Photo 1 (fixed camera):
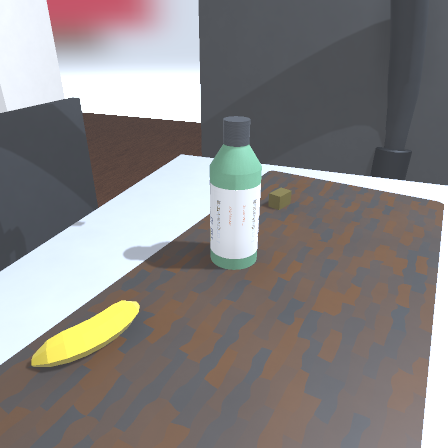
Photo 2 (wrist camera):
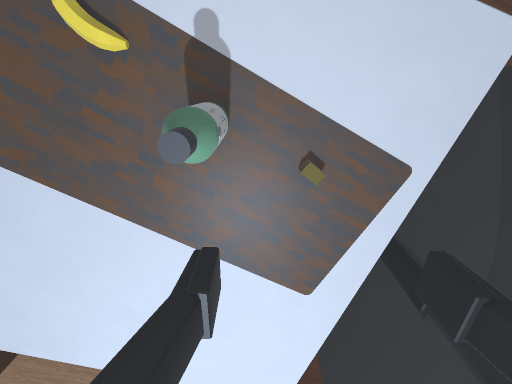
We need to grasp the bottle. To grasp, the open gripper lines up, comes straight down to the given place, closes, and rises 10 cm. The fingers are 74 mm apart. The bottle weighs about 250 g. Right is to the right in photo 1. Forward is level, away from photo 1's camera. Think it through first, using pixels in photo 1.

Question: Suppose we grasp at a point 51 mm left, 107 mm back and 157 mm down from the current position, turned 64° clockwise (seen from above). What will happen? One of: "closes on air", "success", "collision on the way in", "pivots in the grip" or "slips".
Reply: Open fingertips: [169, 152] and [237, 144]
Their height above the table: 141 mm
Way in: a finger hits the bottle at [241, 120].
Answer: collision on the way in
